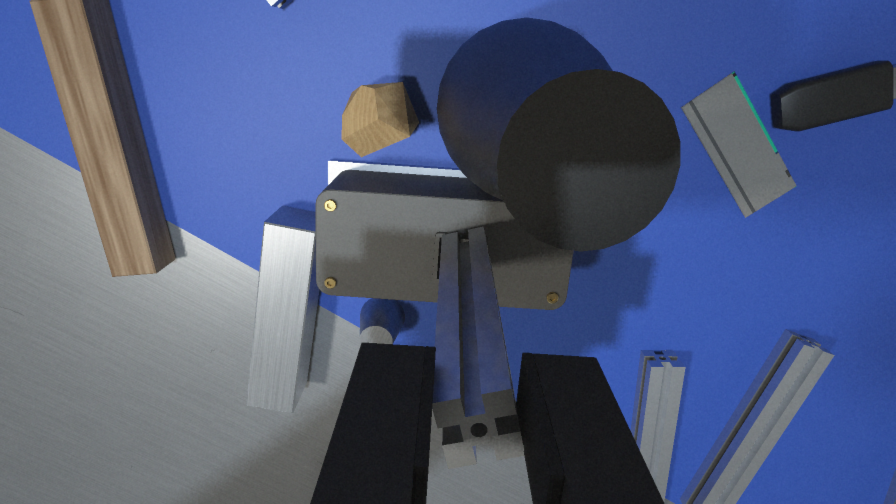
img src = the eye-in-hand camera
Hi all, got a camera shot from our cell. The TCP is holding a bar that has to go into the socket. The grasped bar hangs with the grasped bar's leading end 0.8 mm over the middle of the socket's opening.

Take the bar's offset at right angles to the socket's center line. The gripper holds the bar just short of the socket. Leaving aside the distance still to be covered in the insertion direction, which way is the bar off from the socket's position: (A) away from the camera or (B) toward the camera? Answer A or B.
B
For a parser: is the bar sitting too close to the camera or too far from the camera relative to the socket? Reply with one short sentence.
It is too close to the camera.
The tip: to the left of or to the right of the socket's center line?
right
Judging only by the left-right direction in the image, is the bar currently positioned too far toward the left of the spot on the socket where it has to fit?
No
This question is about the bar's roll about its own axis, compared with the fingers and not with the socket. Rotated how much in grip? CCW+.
+16.4°
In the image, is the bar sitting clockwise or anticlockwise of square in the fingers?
anticlockwise
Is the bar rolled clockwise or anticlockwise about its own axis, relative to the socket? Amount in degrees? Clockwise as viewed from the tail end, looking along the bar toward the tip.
16.5 degrees anticlockwise
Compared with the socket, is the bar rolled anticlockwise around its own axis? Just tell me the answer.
yes
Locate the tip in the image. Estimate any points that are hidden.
(467, 250)
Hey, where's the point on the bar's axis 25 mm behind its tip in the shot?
(468, 276)
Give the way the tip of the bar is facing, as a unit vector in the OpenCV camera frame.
[0.01, -0.33, 0.94]
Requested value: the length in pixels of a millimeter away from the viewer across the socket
2.6
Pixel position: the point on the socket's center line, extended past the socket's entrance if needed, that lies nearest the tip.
(460, 260)
